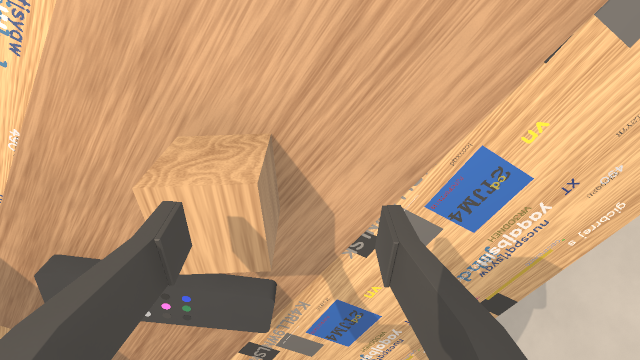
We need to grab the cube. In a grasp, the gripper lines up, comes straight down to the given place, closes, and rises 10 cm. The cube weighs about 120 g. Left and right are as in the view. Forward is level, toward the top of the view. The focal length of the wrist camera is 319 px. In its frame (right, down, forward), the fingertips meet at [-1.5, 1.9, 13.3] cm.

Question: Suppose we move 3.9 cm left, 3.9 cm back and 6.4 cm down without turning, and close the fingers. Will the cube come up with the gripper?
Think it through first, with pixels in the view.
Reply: Open fingertips: [173, 207] and [296, 209]
Their height above the table: 1.8 cm
Way in: clear.
The fingers overlap it by 4.1 cm from their tips.
Width at the pads: 5.9 cm
Once gripped, the pads press on it head-on.
Weight: about 120 g
Center of mass: [221, 200], 1.5 cm horizontally from the middle of where it's gripped
The pads can hold that.
Answer: Yes.

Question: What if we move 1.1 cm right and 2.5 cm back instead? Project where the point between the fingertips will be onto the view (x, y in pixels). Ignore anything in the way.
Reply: [310, 267]

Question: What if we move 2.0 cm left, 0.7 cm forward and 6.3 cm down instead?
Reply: [256, 145]
